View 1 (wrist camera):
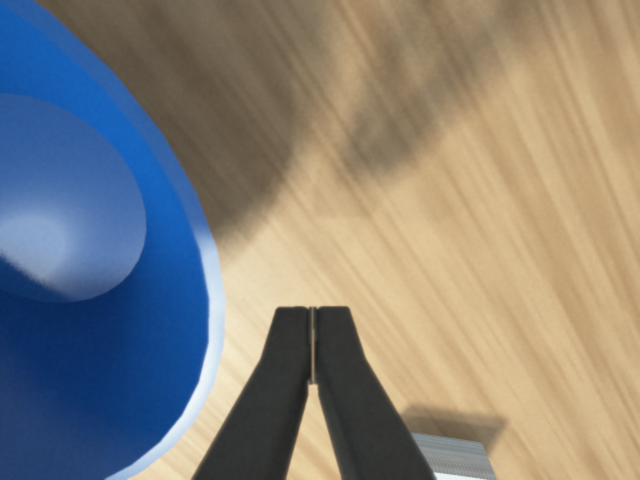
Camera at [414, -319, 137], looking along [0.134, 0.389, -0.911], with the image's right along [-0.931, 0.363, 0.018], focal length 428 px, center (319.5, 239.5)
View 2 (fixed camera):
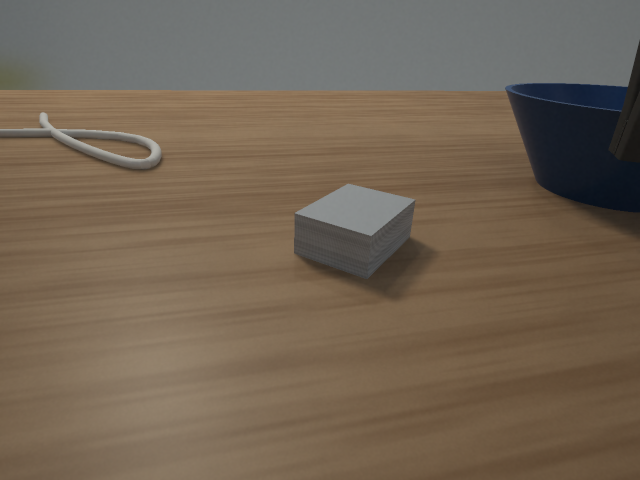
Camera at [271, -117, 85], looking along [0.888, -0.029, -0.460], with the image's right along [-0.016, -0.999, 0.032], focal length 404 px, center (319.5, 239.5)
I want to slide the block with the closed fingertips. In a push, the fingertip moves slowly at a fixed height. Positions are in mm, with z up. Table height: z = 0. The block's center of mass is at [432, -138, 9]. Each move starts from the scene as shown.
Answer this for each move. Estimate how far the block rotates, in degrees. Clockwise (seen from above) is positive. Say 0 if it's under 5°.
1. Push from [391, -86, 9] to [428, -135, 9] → 0
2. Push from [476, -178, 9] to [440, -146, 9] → 0
